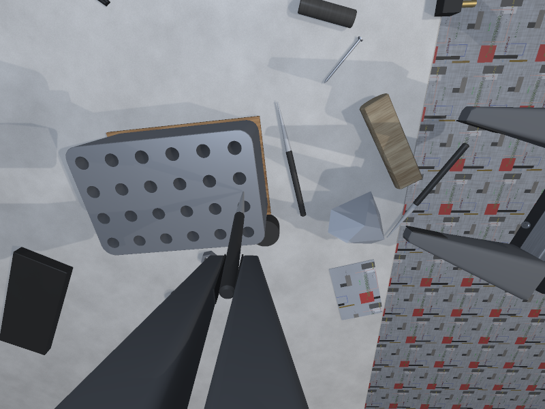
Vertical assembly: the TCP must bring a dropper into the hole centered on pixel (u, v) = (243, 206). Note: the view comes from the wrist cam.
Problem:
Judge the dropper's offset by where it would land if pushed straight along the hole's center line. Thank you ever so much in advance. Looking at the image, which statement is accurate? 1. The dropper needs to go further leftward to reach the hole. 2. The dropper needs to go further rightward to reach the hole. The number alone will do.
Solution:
2
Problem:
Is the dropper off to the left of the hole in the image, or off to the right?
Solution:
It's off to the left.
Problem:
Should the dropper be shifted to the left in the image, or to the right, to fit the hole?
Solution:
It should be shifted to the right.
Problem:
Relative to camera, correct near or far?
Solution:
Far
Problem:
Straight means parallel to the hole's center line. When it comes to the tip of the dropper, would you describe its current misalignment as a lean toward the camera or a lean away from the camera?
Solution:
Away
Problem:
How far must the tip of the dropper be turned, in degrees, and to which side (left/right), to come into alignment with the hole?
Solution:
3 degrees, right
